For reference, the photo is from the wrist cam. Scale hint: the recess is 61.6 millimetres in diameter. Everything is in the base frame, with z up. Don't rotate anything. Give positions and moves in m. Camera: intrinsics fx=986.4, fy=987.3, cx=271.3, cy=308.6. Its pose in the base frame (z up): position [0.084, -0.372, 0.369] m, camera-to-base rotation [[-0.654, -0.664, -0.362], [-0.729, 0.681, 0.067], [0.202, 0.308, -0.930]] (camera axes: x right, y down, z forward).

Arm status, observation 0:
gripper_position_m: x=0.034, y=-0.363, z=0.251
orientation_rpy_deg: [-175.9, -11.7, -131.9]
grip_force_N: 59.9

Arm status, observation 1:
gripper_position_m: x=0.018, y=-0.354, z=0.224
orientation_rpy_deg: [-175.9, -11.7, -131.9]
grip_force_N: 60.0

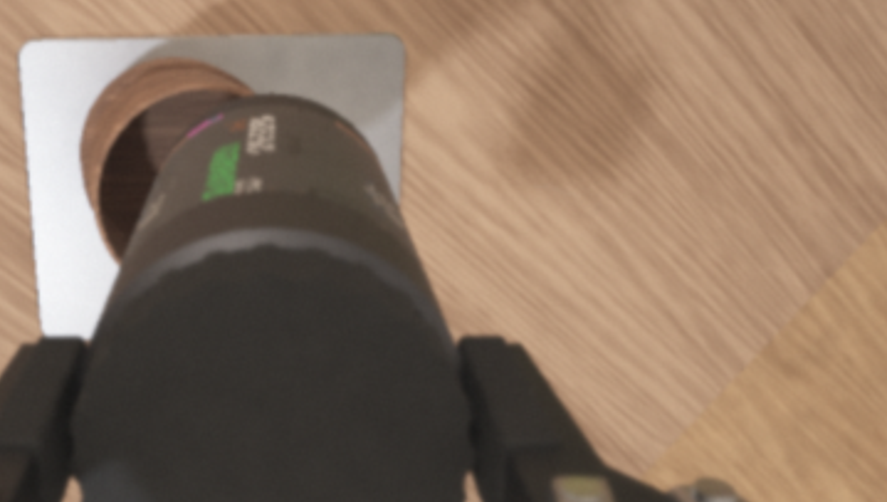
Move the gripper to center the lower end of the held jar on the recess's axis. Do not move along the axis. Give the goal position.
x=0.022, y=-0.343, z=0.224
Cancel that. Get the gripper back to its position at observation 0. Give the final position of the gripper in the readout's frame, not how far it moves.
x=0.034, y=-0.363, z=0.251
